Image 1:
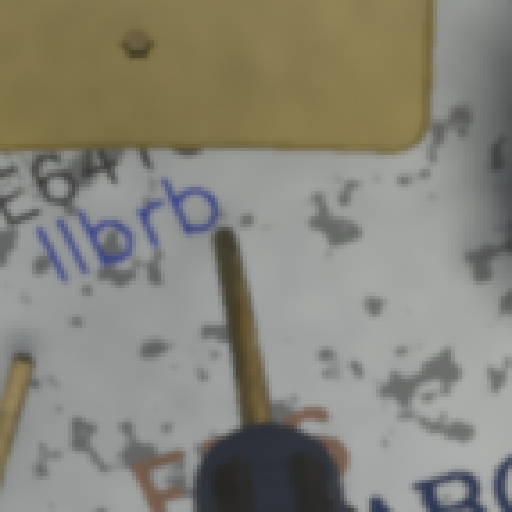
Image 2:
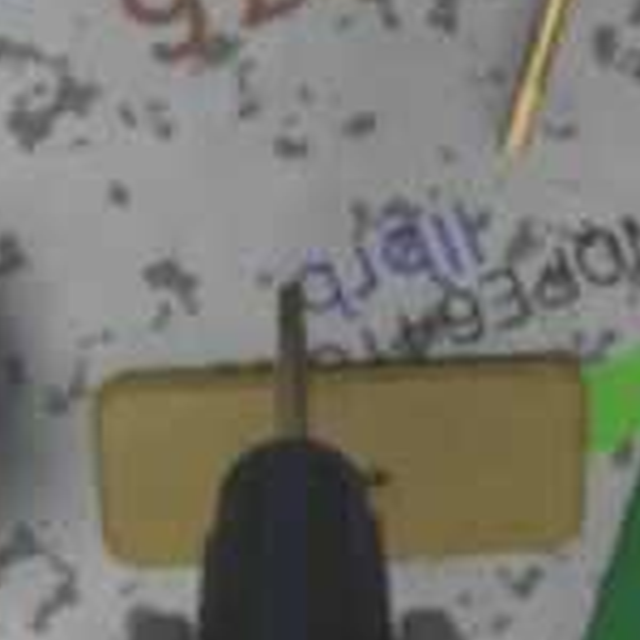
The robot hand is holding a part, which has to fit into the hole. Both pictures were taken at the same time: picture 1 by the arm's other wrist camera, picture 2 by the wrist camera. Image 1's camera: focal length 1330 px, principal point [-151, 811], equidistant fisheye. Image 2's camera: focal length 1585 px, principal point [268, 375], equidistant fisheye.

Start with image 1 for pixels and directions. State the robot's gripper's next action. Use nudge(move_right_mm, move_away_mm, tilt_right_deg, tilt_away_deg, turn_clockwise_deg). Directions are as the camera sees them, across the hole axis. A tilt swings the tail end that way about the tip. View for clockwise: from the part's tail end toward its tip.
nudge(-9.6, -31.8, -1, 1, -2)
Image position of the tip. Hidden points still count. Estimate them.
[224, 237]
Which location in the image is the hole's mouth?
[137, 45]
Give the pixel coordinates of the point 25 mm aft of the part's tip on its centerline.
[236, 301]
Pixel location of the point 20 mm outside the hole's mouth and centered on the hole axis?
[139, 80]
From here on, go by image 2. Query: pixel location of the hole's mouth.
[376, 476]
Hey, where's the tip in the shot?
[291, 292]
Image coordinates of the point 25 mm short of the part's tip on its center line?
[291, 349]
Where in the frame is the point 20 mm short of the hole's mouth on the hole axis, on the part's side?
[384, 530]
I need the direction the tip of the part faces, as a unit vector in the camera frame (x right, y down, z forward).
[0.01, -0.35, 0.94]
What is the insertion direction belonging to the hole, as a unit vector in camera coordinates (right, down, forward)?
[0.00, -0.33, 0.94]
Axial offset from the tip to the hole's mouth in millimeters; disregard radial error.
1.1 mm
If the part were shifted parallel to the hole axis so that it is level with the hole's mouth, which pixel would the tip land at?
[291, 290]
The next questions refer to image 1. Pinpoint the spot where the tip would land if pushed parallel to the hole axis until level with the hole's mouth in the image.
[224, 234]
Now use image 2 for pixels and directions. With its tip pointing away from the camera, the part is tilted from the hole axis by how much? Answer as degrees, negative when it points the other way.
-1.0
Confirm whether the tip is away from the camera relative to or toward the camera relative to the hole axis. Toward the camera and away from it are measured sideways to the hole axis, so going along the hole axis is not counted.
Toward
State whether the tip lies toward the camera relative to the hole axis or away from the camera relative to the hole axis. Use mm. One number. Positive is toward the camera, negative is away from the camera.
+31.7
